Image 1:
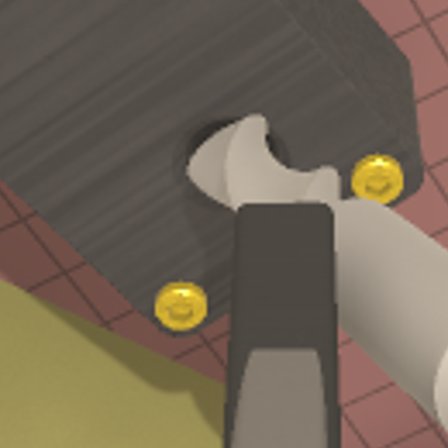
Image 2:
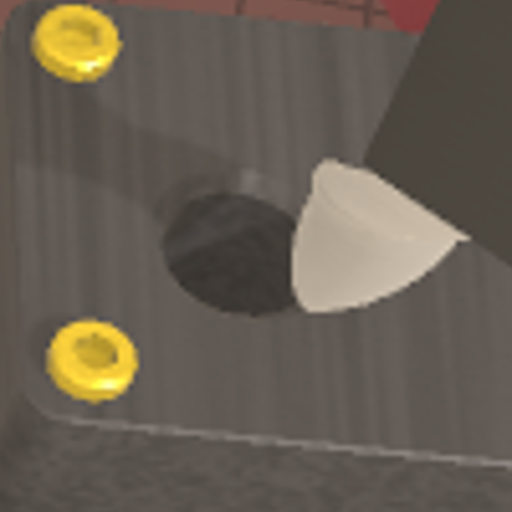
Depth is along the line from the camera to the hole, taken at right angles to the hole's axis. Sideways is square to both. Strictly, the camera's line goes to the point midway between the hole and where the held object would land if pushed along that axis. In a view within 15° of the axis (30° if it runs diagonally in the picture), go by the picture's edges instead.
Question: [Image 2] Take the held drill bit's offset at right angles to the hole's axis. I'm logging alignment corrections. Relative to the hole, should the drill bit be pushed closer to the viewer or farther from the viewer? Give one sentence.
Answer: It should be pushed farther from the viewer.
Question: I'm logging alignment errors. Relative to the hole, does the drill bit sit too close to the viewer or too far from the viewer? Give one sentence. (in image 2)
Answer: It sits too close to the viewer.
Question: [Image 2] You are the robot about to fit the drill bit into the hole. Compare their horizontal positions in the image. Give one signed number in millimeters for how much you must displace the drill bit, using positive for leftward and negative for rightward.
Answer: +6 mm
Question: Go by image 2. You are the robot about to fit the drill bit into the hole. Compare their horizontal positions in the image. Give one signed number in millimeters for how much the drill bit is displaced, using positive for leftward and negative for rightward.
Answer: -6 mm
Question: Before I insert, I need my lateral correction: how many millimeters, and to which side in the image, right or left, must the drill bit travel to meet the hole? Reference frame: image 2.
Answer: 6 mm, left
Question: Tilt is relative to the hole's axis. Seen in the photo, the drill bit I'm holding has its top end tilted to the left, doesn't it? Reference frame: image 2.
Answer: No
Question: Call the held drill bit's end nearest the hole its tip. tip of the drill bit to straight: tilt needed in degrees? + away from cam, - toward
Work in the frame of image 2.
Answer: -21°
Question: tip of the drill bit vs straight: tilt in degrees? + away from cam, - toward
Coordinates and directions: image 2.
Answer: +21°
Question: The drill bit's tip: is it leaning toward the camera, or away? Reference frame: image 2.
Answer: away
